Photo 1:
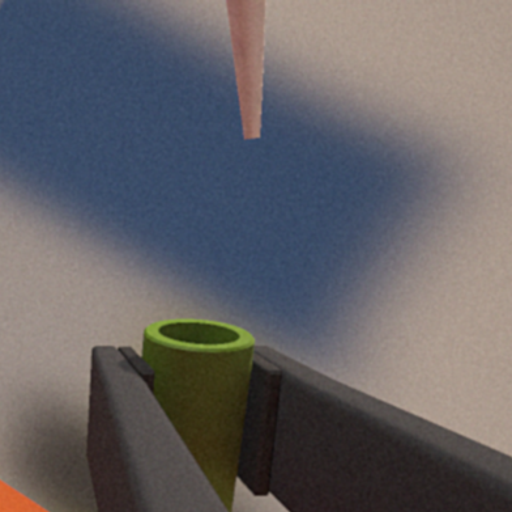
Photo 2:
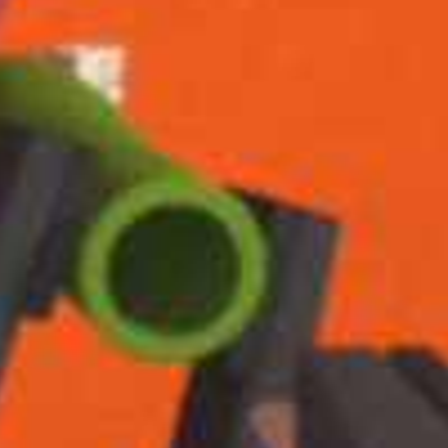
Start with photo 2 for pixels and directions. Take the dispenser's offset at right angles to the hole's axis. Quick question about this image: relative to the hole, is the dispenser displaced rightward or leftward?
It's displaced rightward.
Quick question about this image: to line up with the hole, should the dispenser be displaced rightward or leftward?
It should be displaced leftward.
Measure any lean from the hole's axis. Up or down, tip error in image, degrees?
Down 9°
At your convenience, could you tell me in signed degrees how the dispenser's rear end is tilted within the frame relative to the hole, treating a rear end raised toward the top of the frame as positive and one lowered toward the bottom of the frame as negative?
+9°
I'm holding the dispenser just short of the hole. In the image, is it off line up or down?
down
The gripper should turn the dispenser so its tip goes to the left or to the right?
So the tip goes to the left.
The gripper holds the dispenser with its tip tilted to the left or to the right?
The tip is tilted to the right.
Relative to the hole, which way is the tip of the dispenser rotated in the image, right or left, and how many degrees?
Right, 5 degrees
